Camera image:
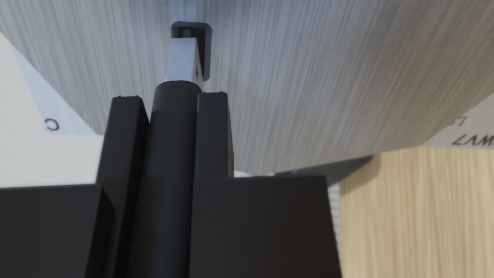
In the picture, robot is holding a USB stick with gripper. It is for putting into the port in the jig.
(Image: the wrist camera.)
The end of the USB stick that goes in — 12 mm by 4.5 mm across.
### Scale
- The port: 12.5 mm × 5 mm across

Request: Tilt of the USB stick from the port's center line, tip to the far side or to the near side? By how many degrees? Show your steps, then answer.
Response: Tip at (188, 62)
30 mm back along its center line: (174, 201)
If it were straight, that would be at (178, 203)
The difference has a component of 1.7 px to the near side
At about 3.38 px/mm, that's 1.7 / 3.38 = 0.5 mm
Its tail end leans asin(0.5 / 30) = 1° that way, so its tip points to the far side
=> 1 degree to the far side

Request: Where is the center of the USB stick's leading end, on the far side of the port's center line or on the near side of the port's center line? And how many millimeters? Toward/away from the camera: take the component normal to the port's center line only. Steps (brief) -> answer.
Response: Tip at (188, 62), port at (191, 53)
Gap along the axis ≈ 1.7 mm
Pushed straight in, it lands at (188, 56)
Its miss has a component of 2.9 px to the far side
Scale that way ≈ 3.98 px/mm
Offset = 2.9 / 3.98 = 0.7 mm
=> 0.7 mm to the far side

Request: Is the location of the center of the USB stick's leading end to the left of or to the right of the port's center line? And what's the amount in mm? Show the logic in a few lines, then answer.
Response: Tip at (188, 62), port at (191, 53)
Gap along the axis ≈ 1.7 mm
Pushed straight in, it lands at (188, 56)
Its miss has a component of 2.9 px left
Scale that way ≈ 5.34 px/mm
Offset = 2.9 / 5.34 = 0.5 mm
=> 0.5 mm left

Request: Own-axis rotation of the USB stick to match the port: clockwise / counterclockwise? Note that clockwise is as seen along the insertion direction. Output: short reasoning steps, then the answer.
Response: Across its tip, its midline runs from (176, 63) to (200, 62)
Matched to the port, that would run from (176, 61) to (200, 63)
So it's rolled about 8° counterclockwise
=> Clockwise

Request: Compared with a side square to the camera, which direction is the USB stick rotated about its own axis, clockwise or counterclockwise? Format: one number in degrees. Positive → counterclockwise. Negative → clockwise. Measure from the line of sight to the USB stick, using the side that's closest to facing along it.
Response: 12

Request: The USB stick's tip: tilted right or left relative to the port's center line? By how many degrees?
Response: 1 degree right

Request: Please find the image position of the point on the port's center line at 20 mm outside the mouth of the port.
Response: (186, 137)
